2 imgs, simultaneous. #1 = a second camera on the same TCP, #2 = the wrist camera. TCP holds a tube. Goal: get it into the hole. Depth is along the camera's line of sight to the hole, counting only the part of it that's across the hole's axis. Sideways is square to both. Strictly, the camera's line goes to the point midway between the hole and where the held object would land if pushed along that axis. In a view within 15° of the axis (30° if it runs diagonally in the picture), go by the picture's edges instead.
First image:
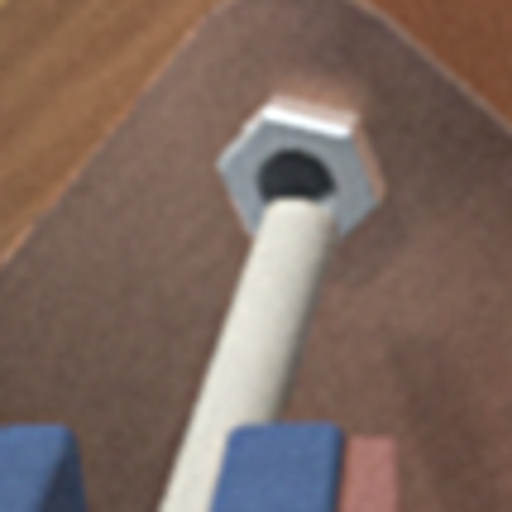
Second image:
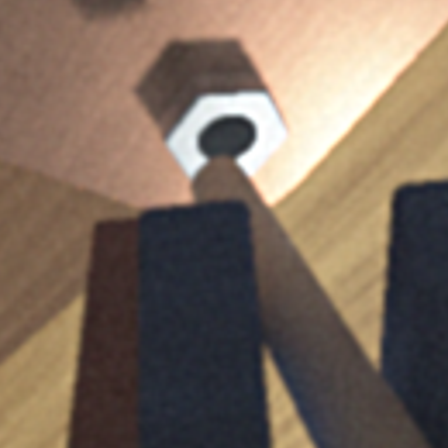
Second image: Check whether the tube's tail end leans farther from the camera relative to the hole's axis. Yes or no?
no
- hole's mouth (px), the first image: (296, 186)
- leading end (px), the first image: (302, 225)
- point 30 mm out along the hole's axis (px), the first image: (186, 366)
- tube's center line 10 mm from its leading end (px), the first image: (272, 317)
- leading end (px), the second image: (219, 185)
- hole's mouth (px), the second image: (227, 138)
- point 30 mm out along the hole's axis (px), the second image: (296, 337)
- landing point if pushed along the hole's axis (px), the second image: (206, 142)
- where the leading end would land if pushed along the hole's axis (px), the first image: (323, 188)
